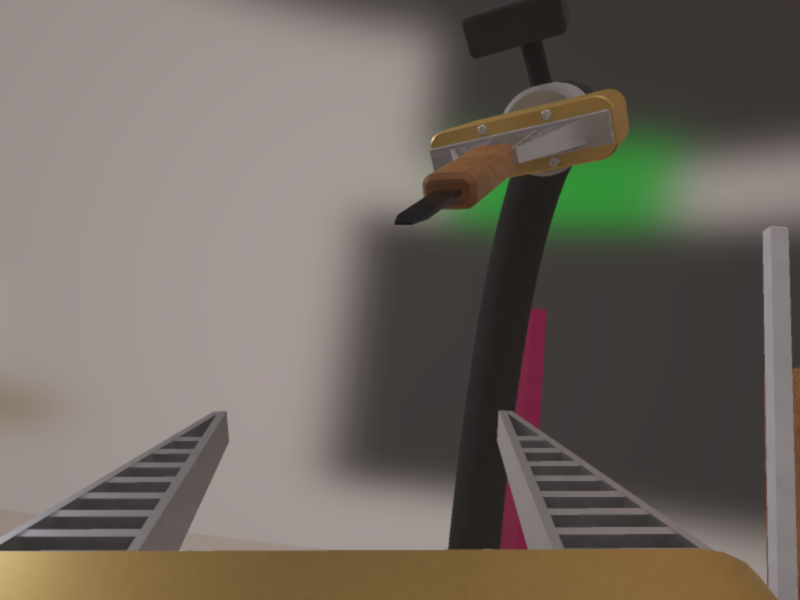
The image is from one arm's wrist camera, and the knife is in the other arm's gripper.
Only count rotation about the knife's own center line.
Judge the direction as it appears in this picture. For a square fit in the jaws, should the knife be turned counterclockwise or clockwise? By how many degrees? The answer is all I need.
9 degrees counterclockwise
